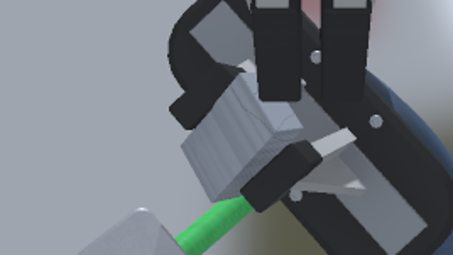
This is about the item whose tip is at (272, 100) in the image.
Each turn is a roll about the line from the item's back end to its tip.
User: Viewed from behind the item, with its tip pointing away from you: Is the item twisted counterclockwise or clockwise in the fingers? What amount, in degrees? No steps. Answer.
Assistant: Counterclockwise, 18°
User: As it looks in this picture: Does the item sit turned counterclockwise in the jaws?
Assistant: No
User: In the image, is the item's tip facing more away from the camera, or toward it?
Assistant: Toward
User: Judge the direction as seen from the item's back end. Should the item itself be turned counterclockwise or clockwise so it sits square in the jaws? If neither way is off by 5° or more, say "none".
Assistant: Clockwise
